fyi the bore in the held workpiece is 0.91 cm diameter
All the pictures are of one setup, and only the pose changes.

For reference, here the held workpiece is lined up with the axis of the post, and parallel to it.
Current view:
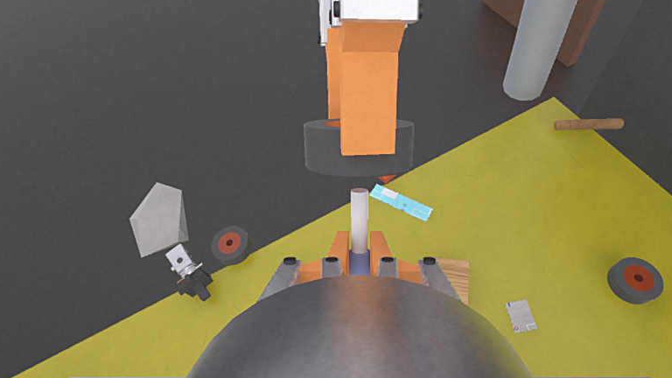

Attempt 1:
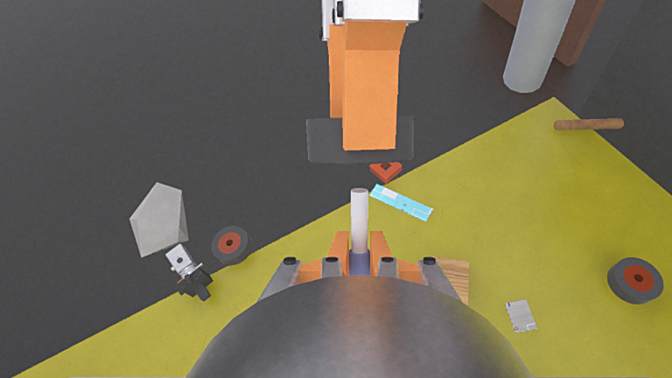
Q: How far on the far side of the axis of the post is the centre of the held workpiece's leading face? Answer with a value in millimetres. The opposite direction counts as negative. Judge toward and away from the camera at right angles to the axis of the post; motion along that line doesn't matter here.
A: 3.5

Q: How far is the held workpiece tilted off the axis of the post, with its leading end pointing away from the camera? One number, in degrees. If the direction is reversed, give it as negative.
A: -7

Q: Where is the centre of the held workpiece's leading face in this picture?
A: (360, 159)

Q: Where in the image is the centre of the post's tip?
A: (359, 190)

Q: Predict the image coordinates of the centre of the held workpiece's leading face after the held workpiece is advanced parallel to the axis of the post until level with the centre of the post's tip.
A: (361, 188)

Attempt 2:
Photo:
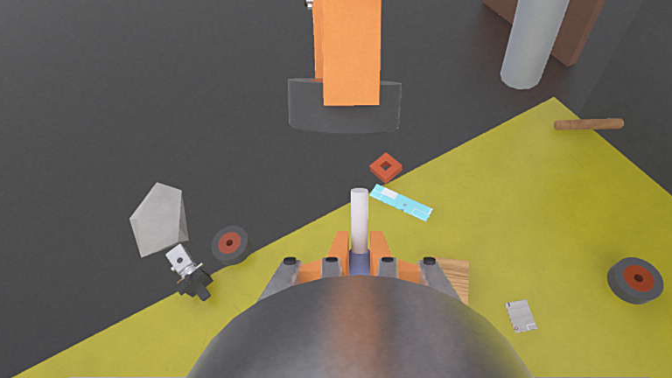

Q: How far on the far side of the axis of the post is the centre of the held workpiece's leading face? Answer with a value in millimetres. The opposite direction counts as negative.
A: 0.3

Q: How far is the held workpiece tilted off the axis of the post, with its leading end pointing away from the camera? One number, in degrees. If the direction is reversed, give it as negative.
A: 2

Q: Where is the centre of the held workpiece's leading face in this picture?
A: (344, 125)

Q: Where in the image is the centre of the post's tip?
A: (359, 190)

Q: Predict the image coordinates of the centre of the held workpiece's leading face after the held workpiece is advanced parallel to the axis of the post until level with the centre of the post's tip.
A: (345, 190)

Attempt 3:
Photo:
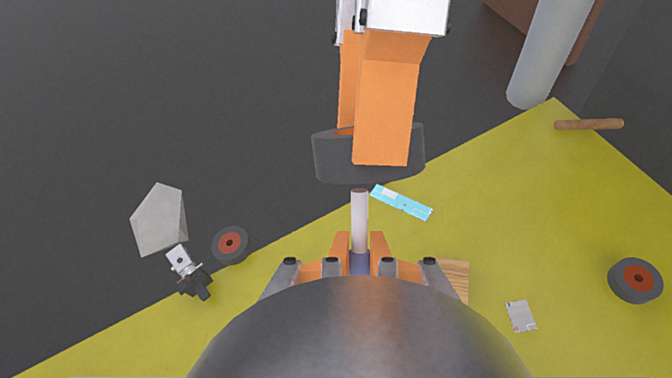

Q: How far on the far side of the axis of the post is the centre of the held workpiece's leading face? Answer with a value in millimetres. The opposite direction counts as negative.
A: -4.1

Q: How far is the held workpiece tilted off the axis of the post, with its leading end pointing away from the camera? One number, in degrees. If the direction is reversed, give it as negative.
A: -1

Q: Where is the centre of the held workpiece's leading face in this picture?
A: (370, 171)

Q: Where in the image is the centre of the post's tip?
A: (359, 190)

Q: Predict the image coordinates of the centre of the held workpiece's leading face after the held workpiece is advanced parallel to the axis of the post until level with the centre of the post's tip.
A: (370, 192)

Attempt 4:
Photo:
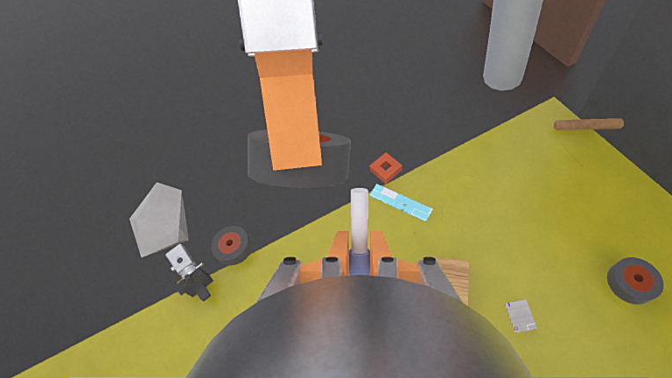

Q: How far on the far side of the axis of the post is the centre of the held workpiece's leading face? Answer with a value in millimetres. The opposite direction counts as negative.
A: 13.8

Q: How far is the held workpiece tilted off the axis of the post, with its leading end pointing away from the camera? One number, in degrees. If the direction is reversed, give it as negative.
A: 1

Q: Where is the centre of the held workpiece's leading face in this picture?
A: (298, 175)

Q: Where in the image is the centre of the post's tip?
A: (359, 190)

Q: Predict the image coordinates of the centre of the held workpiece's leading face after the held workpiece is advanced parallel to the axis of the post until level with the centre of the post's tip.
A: (299, 184)

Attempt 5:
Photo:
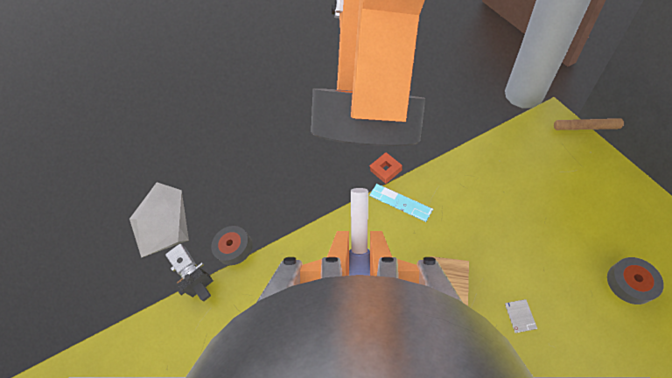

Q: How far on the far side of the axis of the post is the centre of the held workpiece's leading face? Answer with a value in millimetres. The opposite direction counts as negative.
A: -0.2

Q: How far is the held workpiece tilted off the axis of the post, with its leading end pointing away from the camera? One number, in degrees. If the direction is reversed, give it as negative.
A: 0

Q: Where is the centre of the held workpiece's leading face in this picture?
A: (365, 136)

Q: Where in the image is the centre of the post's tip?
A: (359, 190)

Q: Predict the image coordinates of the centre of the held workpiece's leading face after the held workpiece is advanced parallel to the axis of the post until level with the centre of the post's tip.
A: (365, 190)

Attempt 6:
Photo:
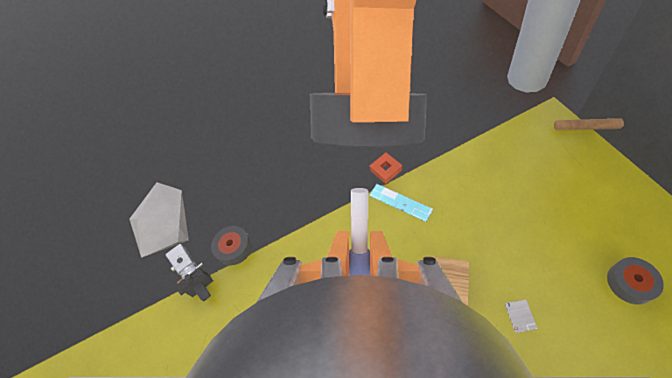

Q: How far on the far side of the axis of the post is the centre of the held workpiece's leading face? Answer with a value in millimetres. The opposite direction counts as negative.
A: -6.1

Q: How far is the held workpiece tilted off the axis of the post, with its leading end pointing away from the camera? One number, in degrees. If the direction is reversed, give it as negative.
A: 0

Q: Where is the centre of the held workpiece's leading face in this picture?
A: (367, 139)

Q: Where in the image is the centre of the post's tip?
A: (359, 190)

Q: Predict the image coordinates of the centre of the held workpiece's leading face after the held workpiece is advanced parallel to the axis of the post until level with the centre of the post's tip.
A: (367, 194)

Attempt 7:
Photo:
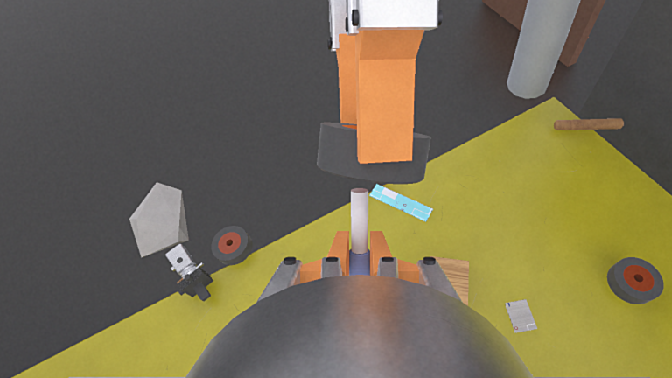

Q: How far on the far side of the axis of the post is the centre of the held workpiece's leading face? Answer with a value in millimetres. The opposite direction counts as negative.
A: -2.5

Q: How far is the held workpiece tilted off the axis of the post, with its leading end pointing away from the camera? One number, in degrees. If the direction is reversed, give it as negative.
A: -3

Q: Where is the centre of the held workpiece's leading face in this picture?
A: (370, 171)

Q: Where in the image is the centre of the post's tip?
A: (359, 190)

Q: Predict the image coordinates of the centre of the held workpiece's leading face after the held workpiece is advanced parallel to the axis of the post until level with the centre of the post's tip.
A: (370, 191)
